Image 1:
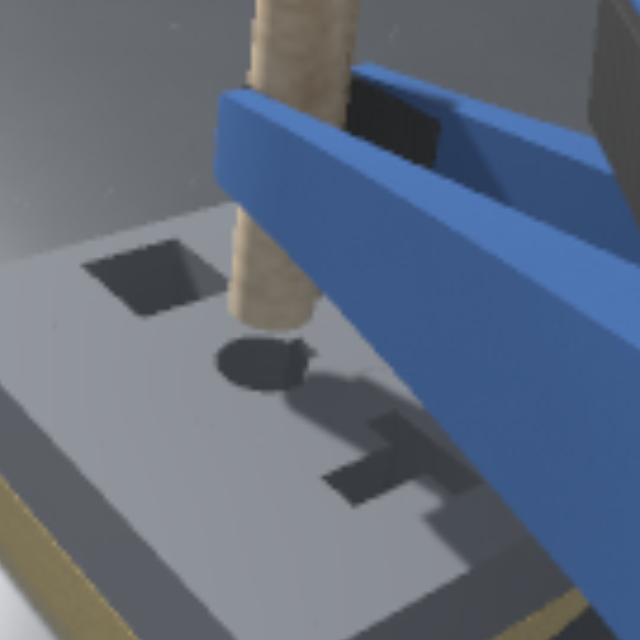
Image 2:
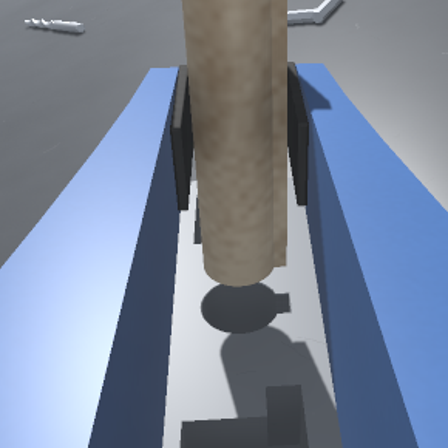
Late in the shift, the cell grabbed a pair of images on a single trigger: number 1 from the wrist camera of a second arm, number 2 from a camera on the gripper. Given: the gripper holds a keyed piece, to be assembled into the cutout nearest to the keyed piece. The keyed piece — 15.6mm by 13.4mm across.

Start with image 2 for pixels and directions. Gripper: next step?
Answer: It's lined up and straight, so slide it straight in.

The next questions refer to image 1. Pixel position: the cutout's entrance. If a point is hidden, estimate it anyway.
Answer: [263, 363]

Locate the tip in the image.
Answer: [271, 307]

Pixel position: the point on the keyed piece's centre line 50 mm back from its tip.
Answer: [304, 9]

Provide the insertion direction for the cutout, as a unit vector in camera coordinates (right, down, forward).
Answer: [-0.12, 0.87, 0.48]

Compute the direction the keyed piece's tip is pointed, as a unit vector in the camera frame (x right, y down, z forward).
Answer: [-0.12, 0.87, 0.48]

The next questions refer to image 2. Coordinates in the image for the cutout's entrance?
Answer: [240, 305]

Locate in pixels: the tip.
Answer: [239, 262]

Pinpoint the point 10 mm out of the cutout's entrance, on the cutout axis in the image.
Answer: [238, 265]

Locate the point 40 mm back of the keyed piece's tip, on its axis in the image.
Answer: [230, 62]

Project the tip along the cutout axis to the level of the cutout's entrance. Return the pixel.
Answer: [241, 305]

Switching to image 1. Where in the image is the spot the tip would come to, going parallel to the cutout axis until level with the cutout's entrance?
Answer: [265, 363]
